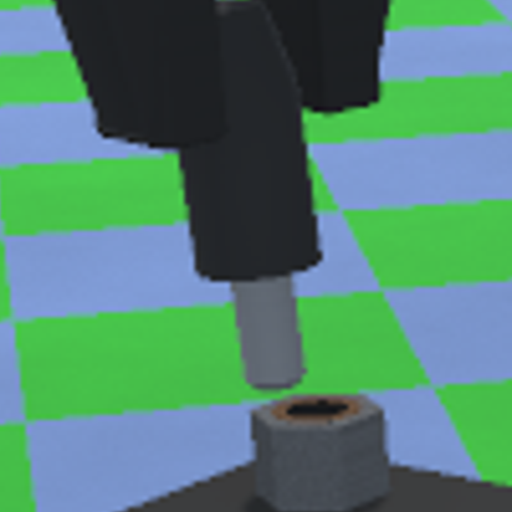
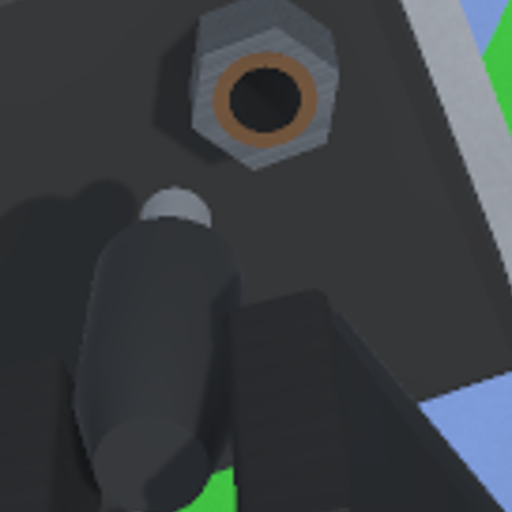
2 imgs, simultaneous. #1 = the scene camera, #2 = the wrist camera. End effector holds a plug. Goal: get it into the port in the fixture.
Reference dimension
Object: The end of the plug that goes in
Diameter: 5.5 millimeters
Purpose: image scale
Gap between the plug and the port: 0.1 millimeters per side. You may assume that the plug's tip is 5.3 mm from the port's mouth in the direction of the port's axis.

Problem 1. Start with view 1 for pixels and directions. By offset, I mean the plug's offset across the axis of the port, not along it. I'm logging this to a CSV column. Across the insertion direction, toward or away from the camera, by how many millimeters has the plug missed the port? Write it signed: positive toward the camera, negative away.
9.8
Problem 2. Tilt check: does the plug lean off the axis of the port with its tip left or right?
Right
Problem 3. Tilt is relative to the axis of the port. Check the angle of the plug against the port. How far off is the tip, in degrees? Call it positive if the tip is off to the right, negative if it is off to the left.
+3.3°
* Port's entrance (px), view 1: (316, 409)
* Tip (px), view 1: (276, 385)
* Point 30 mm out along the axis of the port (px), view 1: (290, 87)
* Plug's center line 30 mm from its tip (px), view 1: (227, 50)
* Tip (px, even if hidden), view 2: (176, 215)
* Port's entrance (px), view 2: (265, 100)
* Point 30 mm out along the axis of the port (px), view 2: (287, 299)
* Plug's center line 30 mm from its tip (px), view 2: (155, 431)
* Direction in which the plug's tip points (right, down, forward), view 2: [0.05, -0.39, 0.92]
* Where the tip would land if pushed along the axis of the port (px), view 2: (175, 183)
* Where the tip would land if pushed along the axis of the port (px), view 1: (281, 442)
